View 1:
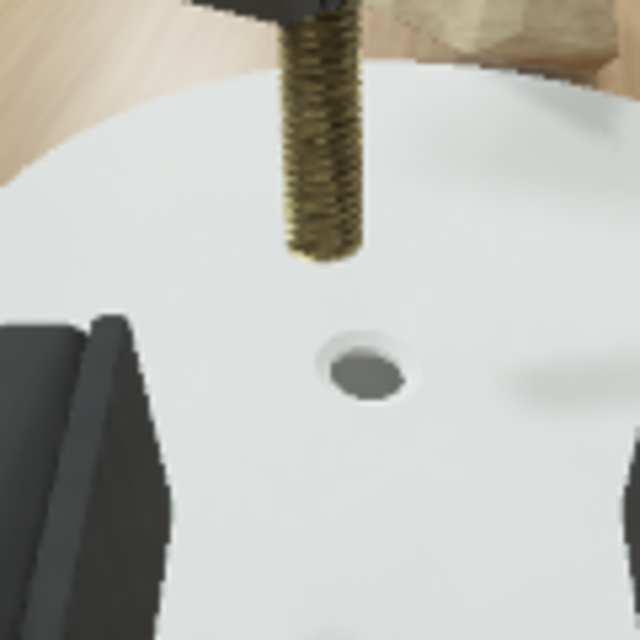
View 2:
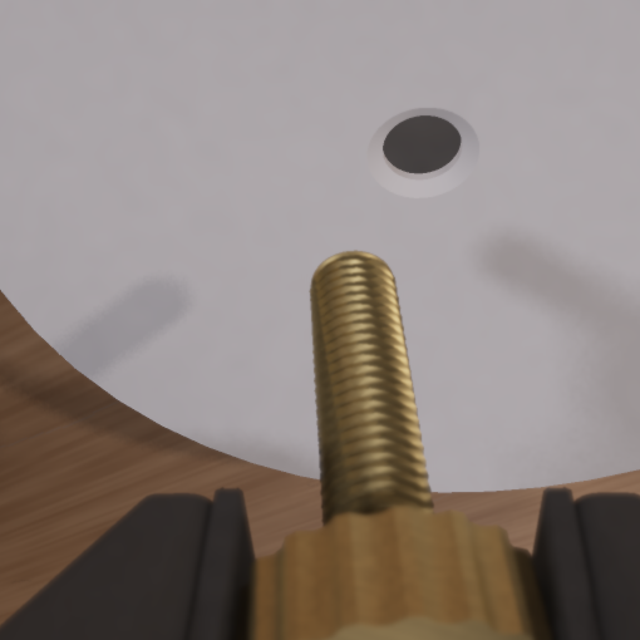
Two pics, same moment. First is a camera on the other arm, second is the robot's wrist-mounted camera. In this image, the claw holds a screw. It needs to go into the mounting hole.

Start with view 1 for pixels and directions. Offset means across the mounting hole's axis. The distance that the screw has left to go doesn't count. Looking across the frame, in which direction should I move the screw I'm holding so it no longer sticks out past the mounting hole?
To the right.

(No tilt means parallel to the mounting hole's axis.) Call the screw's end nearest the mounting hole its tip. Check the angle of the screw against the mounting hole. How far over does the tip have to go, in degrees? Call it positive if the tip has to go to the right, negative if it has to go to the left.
-8°

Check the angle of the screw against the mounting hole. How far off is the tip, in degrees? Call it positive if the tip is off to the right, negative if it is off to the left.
+8°

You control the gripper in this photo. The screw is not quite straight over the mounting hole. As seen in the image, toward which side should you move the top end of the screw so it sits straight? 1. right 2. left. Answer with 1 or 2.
1

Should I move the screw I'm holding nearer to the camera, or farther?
I should move it farther.

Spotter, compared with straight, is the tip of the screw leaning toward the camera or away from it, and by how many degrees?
Toward the camera, 8°
